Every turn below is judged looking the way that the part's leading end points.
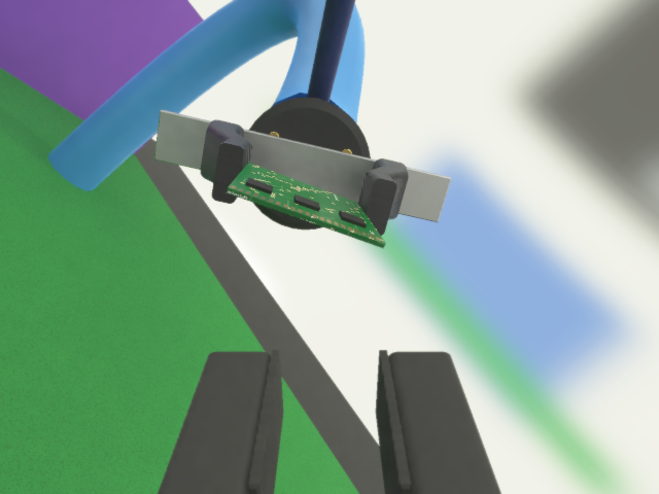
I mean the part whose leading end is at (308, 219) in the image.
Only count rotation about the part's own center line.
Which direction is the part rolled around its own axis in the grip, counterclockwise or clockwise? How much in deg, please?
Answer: 8 deg counterclockwise
